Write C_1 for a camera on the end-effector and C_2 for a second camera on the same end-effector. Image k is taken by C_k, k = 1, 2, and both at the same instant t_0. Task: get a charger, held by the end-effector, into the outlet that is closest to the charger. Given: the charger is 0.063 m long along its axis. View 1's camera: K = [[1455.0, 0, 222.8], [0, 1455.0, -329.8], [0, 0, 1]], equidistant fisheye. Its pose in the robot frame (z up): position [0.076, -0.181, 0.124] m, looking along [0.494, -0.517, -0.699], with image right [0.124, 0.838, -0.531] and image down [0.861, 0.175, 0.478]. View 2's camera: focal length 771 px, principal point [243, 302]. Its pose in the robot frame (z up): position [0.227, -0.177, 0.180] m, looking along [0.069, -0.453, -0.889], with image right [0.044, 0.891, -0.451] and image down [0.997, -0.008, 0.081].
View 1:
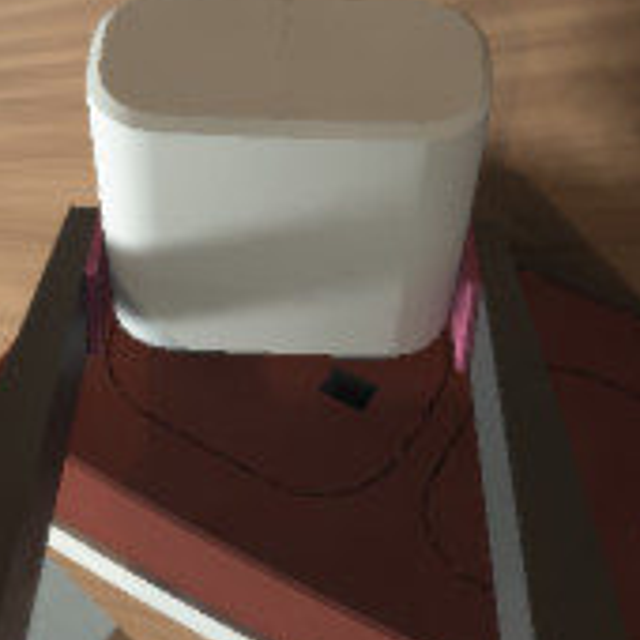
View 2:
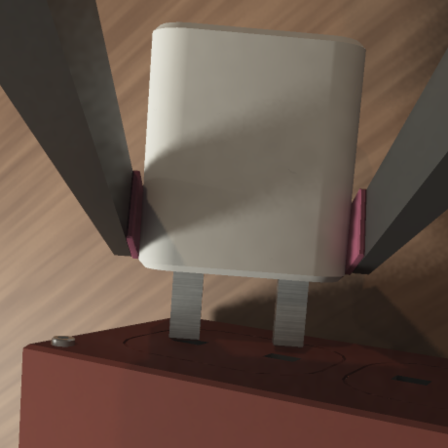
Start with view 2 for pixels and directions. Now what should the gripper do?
Turn the charger 29° clockwise, as seen from its rear end. Then push it straight in.
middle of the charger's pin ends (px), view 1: [279, 348]
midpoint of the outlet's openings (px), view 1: [278, 353]
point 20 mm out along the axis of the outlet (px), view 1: [282, 279]
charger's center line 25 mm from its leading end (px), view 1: [283, 251]
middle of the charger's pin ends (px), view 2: [235, 342]
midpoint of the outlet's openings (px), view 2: [235, 349]
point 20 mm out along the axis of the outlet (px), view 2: [242, 255]
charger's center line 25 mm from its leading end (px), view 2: [245, 225]
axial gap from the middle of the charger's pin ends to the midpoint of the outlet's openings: 0.14 cm
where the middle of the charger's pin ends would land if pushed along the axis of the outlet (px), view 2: [235, 349]
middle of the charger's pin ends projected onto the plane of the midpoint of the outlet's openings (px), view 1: [279, 353]
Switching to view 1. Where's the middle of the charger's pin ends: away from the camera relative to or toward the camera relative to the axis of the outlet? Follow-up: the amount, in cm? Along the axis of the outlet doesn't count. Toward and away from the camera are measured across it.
away, 0.01 cm
